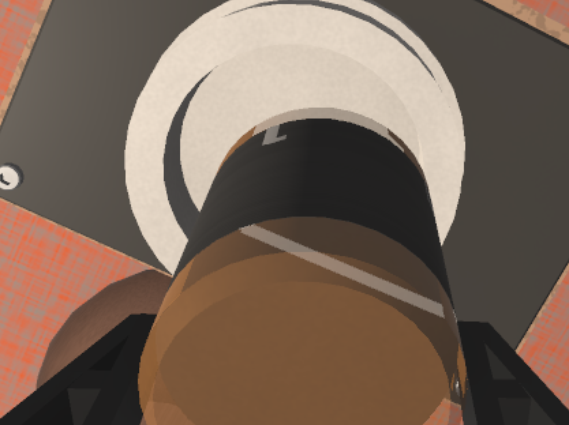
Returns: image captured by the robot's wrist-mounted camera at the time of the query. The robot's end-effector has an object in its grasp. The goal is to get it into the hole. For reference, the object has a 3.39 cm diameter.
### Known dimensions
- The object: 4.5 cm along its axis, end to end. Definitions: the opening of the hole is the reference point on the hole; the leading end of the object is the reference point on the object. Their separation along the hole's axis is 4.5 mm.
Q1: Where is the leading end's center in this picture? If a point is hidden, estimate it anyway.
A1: (321, 203)

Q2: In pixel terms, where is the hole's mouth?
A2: (293, 173)

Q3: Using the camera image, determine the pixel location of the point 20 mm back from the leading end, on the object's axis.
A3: (315, 273)

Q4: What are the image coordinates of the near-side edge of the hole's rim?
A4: (325, 48)

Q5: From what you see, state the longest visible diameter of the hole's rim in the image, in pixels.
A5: 261 px

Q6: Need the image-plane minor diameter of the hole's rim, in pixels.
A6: 246 px

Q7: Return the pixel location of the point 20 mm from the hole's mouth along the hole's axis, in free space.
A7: (279, 217)

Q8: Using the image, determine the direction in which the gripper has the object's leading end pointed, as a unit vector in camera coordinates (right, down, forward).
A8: [-0.02, -0.35, 0.94]

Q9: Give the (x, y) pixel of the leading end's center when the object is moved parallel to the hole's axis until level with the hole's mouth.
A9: (323, 194)

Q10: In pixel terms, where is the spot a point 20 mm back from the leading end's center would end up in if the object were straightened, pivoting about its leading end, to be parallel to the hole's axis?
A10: (312, 255)

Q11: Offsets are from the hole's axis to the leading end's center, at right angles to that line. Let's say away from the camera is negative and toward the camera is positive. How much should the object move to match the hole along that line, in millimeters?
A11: +2.3 mm

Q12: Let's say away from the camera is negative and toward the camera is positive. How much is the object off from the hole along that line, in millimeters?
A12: -2.3 mm

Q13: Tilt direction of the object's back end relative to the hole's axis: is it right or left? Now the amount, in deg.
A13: right, 3°

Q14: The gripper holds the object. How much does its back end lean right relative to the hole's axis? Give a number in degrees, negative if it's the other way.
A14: 3

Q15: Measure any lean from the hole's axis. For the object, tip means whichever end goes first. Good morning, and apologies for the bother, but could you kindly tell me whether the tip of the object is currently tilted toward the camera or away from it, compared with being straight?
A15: Toward

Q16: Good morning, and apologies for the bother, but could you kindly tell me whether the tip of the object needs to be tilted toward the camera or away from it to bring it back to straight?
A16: Away
